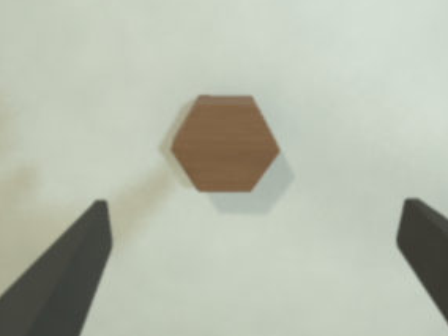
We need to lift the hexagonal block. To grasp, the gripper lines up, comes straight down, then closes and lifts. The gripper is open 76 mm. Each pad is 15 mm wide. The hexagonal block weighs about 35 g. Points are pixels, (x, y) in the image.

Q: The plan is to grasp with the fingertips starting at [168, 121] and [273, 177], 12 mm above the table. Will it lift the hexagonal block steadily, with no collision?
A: Yes
